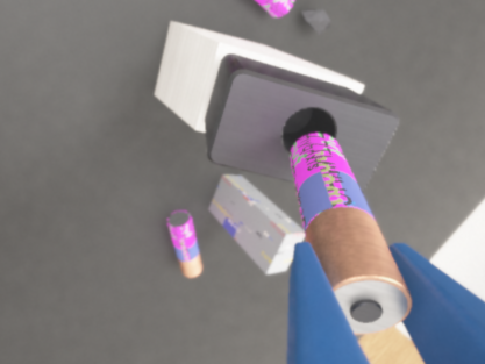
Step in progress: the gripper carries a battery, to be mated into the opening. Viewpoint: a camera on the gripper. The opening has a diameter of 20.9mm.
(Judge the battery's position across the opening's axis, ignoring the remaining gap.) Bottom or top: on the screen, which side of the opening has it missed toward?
bottom

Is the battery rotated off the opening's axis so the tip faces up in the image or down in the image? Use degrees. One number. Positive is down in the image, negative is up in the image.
-5

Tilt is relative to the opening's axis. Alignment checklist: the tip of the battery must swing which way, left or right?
left

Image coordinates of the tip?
(314, 155)

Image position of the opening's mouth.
(309, 134)

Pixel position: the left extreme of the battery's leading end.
(289, 154)

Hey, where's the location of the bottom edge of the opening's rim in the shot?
(306, 158)

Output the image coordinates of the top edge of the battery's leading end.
(318, 132)

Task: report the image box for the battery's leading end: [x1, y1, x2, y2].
[289, 132, 340, 176]

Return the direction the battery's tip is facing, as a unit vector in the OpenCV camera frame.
[0.09, -0.49, 0.86]

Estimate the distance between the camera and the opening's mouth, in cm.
13.9 cm

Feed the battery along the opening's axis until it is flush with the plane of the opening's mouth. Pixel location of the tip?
(307, 145)

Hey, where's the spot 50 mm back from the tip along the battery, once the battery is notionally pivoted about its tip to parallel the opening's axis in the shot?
(381, 240)
